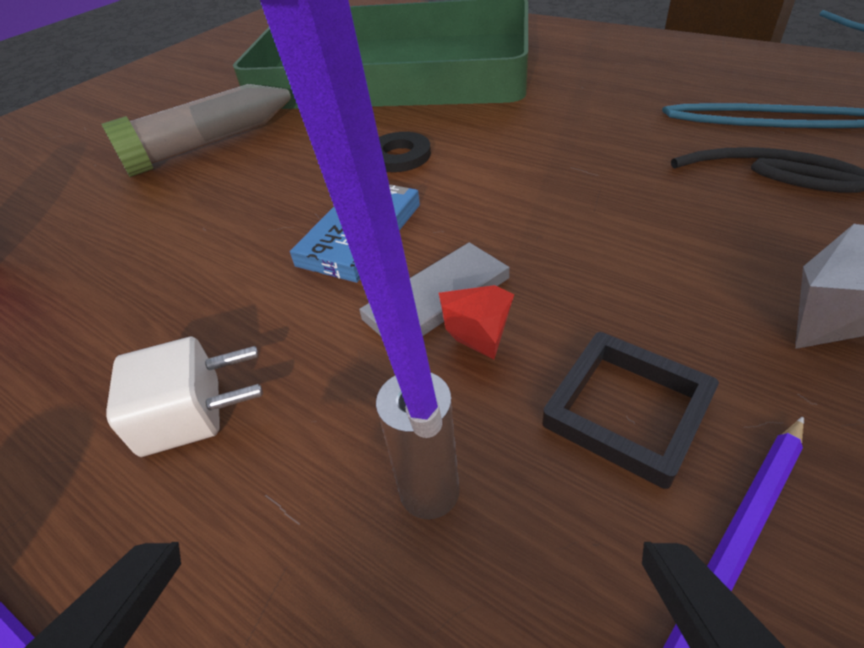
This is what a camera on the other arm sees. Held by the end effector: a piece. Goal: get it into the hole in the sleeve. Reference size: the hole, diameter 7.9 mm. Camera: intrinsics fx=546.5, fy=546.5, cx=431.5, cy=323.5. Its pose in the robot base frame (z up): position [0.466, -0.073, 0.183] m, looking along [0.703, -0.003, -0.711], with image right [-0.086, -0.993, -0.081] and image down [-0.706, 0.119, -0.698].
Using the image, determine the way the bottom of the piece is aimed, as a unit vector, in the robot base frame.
[0.26, -0.03, -0.96]
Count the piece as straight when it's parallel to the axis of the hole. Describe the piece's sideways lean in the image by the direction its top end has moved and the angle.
Left, 3°
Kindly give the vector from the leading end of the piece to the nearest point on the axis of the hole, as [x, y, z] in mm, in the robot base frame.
[11.1, 3.0, 0.0]
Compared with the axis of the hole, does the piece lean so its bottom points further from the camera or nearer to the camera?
further
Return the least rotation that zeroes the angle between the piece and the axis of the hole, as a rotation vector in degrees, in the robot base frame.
[2, 15, 0]
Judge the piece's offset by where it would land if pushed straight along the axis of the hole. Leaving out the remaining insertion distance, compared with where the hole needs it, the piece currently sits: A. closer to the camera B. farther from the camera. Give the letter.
A
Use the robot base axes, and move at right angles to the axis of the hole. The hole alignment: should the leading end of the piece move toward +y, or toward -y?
+y
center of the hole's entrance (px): (413,399)
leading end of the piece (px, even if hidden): (427,424)
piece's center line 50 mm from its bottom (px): (396,317)
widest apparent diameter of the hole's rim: 31 px
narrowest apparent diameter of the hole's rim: 25 px
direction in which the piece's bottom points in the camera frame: [0.09, 0.49, 0.87]
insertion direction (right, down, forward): [0.08, 0.70, 0.71]
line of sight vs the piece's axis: 20°
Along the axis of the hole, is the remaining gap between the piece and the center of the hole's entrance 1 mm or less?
no
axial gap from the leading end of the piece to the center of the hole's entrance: 4.7 mm
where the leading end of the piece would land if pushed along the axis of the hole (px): (428,435)
